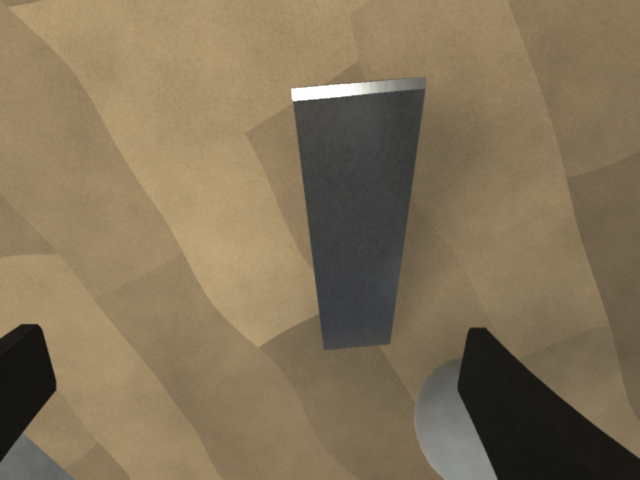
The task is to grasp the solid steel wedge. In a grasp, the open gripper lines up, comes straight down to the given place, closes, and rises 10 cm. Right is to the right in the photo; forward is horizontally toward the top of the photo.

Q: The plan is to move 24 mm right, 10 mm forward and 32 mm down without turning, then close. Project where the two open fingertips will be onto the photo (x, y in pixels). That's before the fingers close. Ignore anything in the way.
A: (189, 255) and (506, 259)

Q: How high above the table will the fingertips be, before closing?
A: 18 mm

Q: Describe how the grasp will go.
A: It's held firmly, and lifts cleanly.
